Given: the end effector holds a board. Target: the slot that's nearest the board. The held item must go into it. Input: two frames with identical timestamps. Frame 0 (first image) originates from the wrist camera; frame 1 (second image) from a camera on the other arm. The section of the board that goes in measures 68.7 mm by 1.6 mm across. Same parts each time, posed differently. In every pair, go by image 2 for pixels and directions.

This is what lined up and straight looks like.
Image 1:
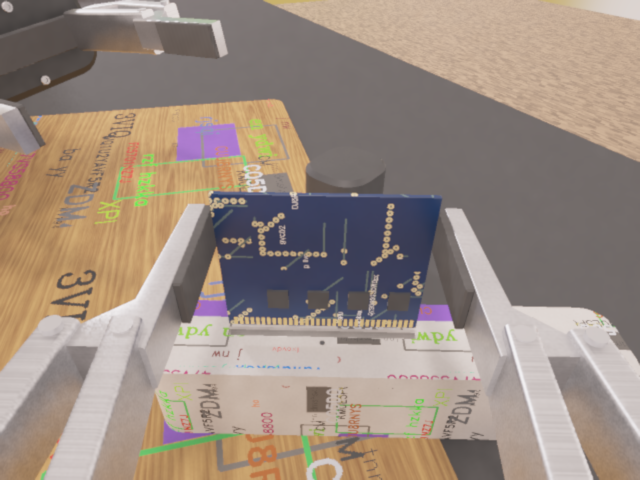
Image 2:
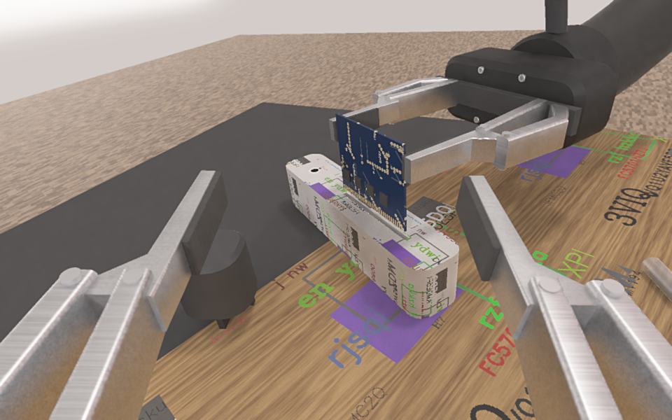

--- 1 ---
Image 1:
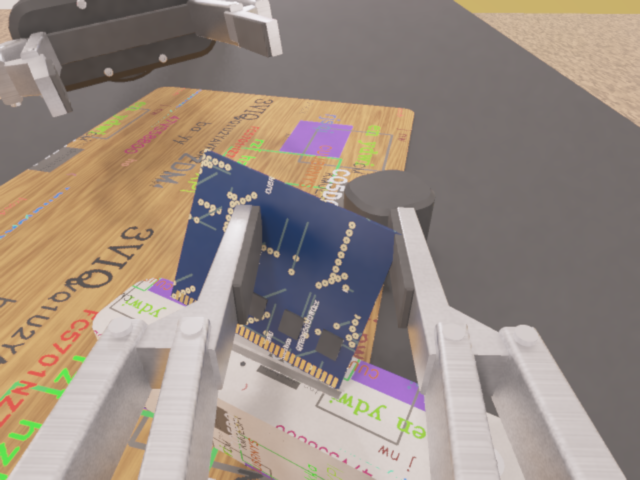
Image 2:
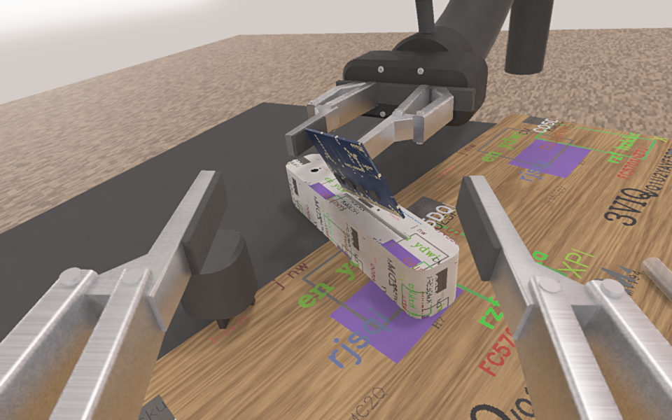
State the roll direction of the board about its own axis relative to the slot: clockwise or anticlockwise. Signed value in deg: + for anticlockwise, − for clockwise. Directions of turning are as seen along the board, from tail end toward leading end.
2
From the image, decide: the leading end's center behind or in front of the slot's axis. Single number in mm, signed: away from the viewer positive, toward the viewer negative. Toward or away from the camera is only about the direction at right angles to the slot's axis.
0.6
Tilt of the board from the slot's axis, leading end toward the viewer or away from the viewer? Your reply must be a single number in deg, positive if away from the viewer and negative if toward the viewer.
5
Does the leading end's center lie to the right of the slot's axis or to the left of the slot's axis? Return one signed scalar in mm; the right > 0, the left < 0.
-0.2
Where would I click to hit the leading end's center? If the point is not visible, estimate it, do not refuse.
(371, 202)
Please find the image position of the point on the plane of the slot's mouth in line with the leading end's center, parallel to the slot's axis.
(372, 212)
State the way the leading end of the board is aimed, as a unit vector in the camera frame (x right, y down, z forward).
[0.49, 0.70, 0.52]

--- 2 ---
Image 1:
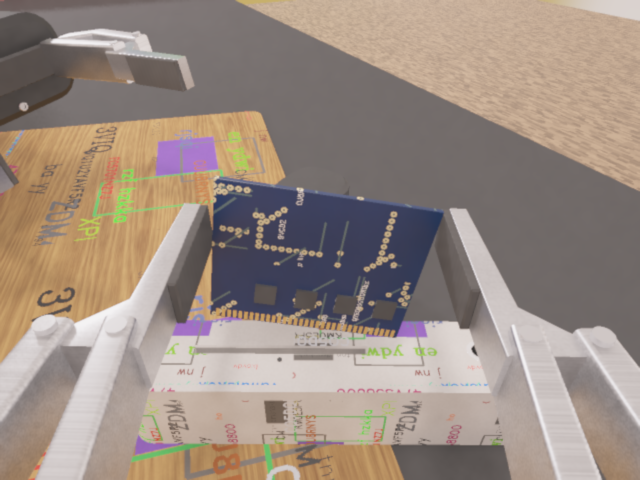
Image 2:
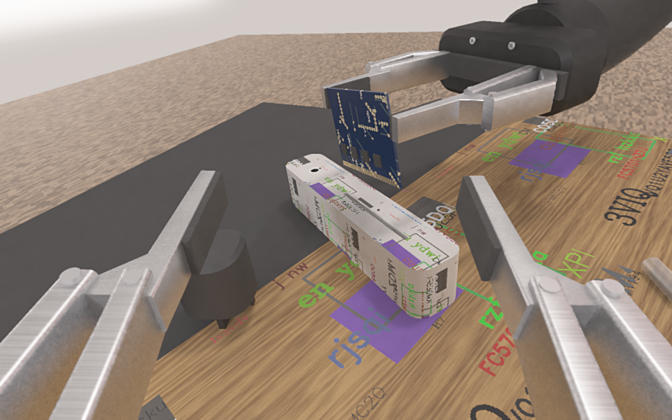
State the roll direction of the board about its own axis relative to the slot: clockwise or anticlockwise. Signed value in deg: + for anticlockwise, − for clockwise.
-1
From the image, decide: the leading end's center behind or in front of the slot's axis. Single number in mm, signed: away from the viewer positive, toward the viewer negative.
12.2
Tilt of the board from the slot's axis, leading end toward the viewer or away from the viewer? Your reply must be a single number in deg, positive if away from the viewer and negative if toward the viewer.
-6
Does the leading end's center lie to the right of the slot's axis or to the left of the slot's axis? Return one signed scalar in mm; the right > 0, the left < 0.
-0.3
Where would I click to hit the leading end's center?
(369, 175)
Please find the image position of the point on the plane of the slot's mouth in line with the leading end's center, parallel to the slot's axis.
(371, 203)
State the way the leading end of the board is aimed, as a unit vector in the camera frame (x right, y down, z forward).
[0.20, 0.88, 0.42]
